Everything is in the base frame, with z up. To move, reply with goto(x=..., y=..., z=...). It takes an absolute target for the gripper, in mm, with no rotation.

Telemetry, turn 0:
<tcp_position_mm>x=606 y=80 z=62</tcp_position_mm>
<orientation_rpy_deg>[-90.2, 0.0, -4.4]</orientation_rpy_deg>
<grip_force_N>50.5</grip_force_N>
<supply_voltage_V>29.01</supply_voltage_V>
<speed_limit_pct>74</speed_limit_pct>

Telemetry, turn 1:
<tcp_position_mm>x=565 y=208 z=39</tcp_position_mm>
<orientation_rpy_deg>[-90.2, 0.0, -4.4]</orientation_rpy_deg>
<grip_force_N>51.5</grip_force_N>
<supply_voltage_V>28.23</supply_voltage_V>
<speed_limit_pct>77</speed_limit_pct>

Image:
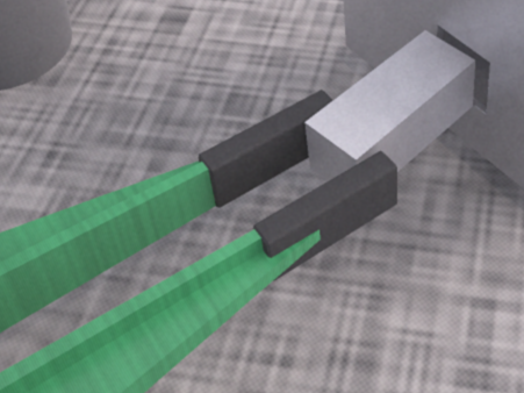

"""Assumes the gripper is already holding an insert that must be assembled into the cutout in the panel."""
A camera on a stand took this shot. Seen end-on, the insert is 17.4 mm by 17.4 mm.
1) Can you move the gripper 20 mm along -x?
goto(x=545, y=208, z=39)
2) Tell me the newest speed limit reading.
77%
